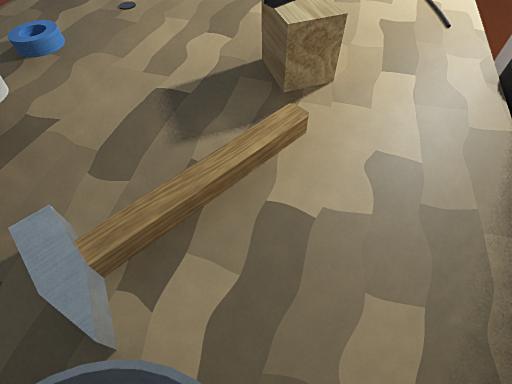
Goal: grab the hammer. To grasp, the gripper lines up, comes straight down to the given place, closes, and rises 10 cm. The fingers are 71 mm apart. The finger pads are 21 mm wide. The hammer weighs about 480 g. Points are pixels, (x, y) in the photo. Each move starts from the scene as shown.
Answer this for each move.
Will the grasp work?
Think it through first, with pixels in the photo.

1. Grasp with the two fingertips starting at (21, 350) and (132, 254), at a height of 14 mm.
Way in: a finger hits the hammer at (122, 243).
Answer: No.

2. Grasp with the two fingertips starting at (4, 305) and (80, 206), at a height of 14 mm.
Way in: clear.
The fingers overlap it by 12 mm from their tips.
Width at the pads: 39 mm
Once gripped, the pads press on it head-on.
Weight: about 480 g
Center of mass: (85, 253), 24 mm horizontally from the middle of where it's gripped
The pads can hold that.
Answer: Yes.
